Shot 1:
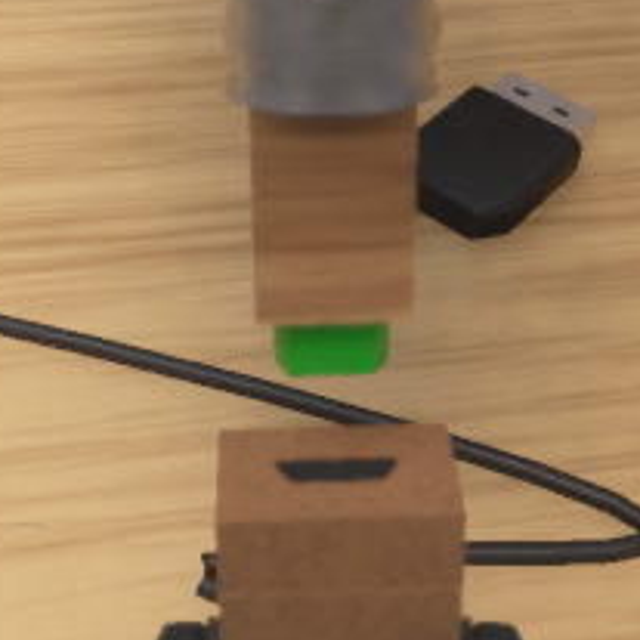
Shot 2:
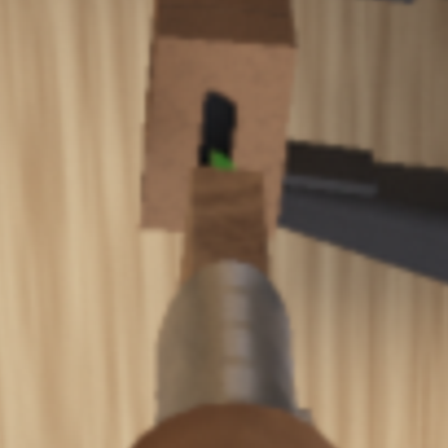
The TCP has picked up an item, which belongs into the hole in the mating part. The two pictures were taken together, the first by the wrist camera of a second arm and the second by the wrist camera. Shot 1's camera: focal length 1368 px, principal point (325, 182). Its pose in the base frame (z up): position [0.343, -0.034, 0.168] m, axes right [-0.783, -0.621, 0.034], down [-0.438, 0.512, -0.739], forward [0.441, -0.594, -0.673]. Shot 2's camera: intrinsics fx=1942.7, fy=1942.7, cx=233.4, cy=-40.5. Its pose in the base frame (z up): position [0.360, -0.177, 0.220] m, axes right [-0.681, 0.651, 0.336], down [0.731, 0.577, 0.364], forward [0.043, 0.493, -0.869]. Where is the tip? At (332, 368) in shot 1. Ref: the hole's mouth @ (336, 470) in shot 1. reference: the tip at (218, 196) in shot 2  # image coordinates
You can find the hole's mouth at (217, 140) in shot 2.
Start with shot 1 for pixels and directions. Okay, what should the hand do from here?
It's lined up and straight, so guide it straight in.
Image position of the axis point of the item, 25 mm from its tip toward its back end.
(331, 54)
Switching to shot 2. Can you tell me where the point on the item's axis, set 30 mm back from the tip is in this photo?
(225, 415)
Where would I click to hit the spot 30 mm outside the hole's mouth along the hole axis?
(223, 334)
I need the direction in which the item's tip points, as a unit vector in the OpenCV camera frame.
[-0.02, -0.38, 0.92]
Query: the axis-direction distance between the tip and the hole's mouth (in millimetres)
9 mm
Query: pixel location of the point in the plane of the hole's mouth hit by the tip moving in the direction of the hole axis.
(216, 143)
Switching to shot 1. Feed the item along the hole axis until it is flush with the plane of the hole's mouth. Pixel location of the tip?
(332, 470)
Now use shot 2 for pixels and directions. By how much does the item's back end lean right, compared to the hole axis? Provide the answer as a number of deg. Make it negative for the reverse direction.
0
